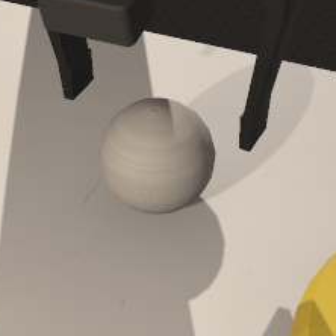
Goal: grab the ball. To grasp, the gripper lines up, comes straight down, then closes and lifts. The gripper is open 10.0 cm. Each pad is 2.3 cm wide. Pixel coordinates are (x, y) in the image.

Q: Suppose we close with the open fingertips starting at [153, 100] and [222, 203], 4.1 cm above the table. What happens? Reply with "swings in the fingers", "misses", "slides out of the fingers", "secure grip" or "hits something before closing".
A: secure grip
